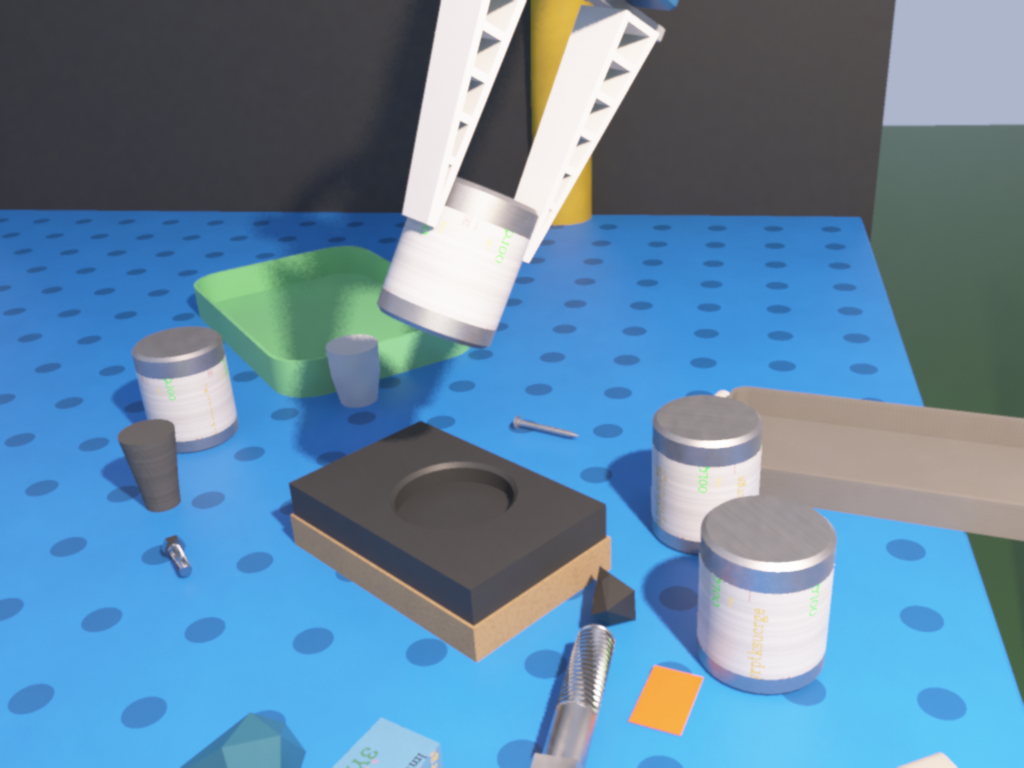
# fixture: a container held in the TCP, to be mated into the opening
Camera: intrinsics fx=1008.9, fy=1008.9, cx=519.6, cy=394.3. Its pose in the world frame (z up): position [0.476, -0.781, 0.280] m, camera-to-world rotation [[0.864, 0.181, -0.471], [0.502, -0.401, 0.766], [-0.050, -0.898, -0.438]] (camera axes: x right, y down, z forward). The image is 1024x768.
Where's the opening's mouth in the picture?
[453, 493]

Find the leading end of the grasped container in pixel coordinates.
[432, 328]

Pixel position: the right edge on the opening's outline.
[513, 487]

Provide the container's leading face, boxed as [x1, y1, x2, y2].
[379, 308, 483, 348]

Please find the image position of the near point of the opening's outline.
[457, 526]

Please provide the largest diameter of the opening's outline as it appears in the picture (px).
120 px

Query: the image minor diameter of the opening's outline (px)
62 px

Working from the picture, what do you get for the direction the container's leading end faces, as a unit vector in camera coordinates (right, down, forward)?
[-0.36, 0.92, 0.13]

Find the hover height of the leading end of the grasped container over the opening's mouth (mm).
85 mm

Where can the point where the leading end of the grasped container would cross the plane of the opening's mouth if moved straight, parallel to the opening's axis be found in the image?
[448, 501]

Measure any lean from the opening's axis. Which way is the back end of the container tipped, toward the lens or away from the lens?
Away from the lens

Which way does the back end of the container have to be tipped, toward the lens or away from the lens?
Toward the lens

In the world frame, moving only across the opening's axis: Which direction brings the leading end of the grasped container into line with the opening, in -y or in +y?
+y

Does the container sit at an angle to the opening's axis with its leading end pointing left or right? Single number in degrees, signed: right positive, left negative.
-26

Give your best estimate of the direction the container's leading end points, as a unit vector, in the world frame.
[-0.20, -0.45, -0.87]

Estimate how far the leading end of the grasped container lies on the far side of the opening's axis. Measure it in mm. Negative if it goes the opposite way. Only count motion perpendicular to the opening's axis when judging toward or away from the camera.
-6

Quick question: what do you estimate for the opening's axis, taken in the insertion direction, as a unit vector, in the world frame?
[0.00, 0.00, -1.00]

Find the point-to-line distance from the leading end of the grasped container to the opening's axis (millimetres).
6 mm
